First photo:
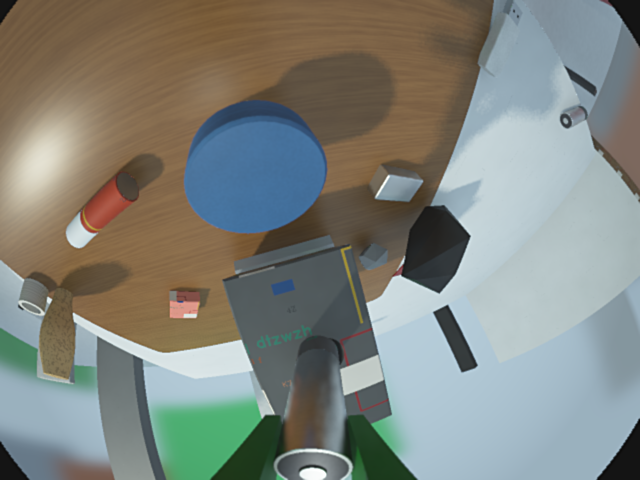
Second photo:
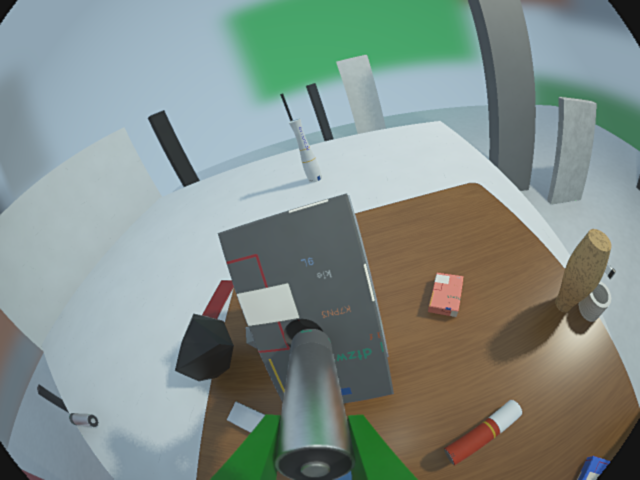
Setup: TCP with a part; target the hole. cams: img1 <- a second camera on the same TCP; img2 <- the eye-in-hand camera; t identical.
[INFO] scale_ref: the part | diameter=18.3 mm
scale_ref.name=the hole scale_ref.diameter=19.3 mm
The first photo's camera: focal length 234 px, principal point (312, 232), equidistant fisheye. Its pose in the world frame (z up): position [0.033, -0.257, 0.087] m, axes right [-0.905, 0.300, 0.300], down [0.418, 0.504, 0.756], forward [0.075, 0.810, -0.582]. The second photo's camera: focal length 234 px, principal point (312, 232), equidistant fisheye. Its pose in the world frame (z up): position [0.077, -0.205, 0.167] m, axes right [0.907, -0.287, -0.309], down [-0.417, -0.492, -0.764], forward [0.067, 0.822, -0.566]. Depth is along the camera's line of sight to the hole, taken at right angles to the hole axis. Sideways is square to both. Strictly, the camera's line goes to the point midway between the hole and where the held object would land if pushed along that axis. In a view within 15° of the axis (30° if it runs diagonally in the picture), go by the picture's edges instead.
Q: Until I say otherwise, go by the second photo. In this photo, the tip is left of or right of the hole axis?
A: Right

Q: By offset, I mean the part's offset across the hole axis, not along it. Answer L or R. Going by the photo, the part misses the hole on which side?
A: R

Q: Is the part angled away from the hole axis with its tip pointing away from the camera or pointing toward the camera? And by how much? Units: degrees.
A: Away, 7°

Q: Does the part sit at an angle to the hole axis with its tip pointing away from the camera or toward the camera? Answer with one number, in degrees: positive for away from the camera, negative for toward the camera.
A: 7

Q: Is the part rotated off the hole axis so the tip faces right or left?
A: Left

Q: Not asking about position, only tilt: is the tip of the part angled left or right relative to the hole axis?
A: Left

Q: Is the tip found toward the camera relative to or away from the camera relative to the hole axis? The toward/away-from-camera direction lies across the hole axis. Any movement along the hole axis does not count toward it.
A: Away

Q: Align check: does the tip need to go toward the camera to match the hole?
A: Yes
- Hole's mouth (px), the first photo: (324, 355)
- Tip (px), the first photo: (317, 352)
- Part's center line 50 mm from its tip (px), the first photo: (314, 429)
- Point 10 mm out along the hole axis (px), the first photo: (328, 364)
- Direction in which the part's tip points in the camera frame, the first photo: [0.04, 0.02, 1.00]
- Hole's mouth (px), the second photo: (303, 336)
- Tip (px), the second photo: (311, 346)
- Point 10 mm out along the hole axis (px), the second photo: (299, 348)
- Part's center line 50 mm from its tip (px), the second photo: (313, 425)
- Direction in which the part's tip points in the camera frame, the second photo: [-0.02, -0.01, 1.00]
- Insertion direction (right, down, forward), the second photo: [0.14, -0.09, 0.99]
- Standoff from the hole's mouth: 3 mm
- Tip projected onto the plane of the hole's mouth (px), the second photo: (311, 343)
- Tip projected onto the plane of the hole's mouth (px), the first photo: (317, 350)

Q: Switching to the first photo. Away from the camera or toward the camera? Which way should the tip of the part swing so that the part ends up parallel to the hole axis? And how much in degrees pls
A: Away, 1°

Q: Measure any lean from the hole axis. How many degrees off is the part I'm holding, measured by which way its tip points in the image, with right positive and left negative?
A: 10°

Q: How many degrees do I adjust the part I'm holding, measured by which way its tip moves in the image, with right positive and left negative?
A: -10°
